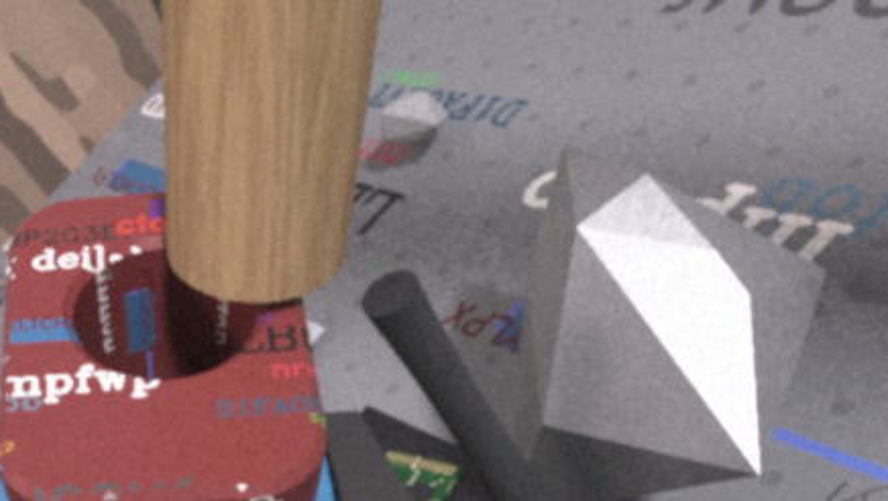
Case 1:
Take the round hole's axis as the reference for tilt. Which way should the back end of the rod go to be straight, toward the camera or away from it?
Toward the camera, by 6°.
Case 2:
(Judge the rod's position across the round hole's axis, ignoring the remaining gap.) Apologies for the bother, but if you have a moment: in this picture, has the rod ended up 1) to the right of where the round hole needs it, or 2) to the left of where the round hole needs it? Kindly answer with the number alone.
1
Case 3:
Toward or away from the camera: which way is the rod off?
Away from the camera
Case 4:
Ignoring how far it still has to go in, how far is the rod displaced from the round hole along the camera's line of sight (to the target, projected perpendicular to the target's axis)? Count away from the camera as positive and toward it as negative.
+8 mm
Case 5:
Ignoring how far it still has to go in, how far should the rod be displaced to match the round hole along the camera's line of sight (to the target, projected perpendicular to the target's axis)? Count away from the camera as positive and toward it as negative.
-8 mm
